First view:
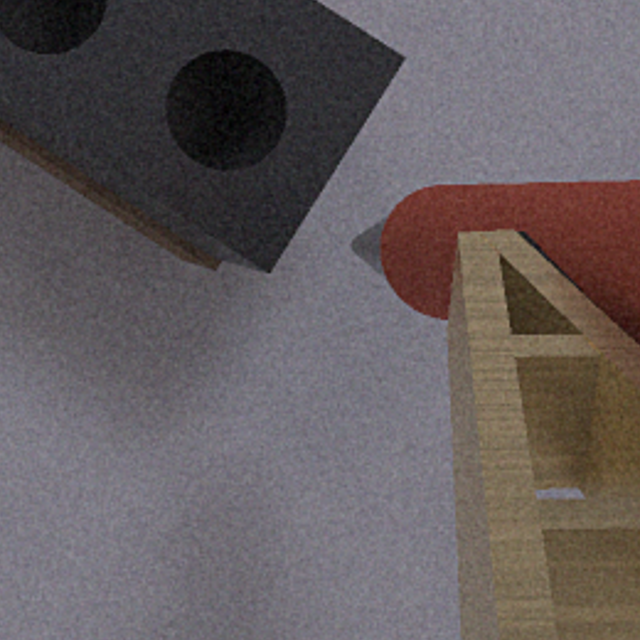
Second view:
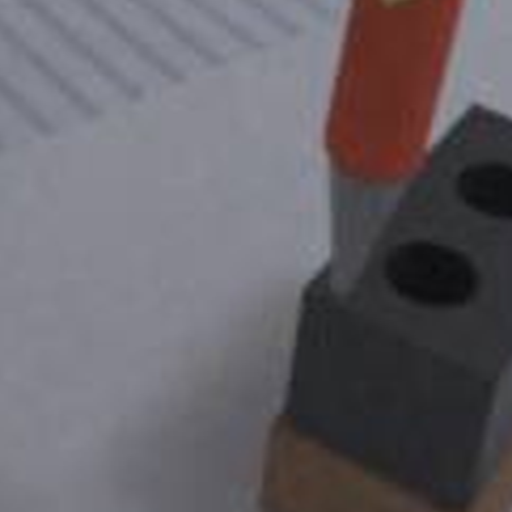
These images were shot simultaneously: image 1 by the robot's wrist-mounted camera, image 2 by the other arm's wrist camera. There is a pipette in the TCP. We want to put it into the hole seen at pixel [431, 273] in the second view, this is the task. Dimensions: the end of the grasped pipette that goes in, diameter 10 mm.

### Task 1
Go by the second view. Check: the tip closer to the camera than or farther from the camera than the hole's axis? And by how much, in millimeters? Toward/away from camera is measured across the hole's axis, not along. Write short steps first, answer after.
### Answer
The second view: tip at (340, 288), hole at (431, 273)
The first view: tip at (361, 245), hole at (226, 110)
Let g be the gap along the axis, d the offset away from the second view's camera, and s the offset to the right in the second view
s ≈ -10.2 mm
In the second view it looks -4.0 mm out along the axis: 0.77 g + 0.64 d + 0.02 s = -4.0
In the first view it looks 11.8 mm out along the axis: 0.25 g - 0.93 d + 0.26 s = 11.8
Solving: g = 6.5 mm, d = -13.8 mm
Answer: Closer, 13.8 mm
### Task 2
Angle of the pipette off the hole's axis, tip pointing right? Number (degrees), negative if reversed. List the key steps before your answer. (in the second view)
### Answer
Tip at (340, 288)
30 mm back along its center line: (389, 77)
If it were straight, that would be at (377, 74)
The difference has a component of 12.4 px right
At about 9.41 px/mm, that's 12.4 / 9.41 = 1.3 mm
Its tail end leans asin(1.3 / 30) = 2° that way, so its tip points left
Answer: -2
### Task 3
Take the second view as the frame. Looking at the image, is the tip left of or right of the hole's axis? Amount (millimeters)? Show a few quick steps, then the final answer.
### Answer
Tip at (340, 288), hole at (431, 273)
Gap along the axis ≈ 6.4 mm
Pushed straight in, it lands at (333, 329)
Its miss has a component of 85.2 px left
Scale that way ≈ 8.34 px/mm
Offset = 85.2 / 8.34 = 10.2 mm
Answer: Left, 10.2 mm
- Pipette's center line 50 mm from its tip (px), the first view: (619, 264)
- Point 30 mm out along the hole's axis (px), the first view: (320, 106)
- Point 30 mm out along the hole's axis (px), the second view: (471, 74)
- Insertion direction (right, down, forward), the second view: [-0.09, 0.87, 0.48]
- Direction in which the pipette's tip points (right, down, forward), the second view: [-0.13, 0.86, 0.49]
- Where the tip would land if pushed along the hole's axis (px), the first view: (339, 241)
